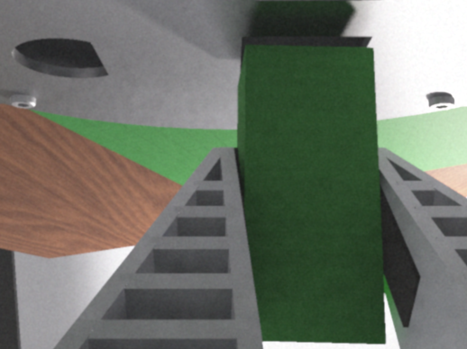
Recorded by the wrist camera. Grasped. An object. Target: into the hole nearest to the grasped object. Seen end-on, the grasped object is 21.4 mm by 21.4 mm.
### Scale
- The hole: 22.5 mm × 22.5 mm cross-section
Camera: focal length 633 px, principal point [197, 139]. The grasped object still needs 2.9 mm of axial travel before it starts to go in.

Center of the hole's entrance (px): [299, 59]
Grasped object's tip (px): [299, 67]
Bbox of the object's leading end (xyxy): [237, 44, 373, 87]
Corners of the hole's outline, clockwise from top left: [241, 36], [372, 36], [348, 79], [239, 79]
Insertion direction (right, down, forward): [0.02, -0.97, 0.24]
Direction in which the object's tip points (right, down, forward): [0.02, -0.97, 0.23]
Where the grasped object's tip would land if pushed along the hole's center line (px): [299, 52]

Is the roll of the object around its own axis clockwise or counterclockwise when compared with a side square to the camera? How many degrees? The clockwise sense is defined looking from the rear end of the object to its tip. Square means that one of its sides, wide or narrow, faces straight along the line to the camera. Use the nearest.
9° clockwise

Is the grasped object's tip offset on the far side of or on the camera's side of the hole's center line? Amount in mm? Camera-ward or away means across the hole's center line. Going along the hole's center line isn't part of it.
4 mm to the camera's side

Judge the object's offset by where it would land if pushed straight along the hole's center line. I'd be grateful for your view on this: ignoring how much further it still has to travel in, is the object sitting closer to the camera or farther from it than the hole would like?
closer

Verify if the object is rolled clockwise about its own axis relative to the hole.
Yes

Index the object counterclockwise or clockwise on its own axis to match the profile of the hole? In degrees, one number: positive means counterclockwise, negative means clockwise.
3
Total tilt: 0°
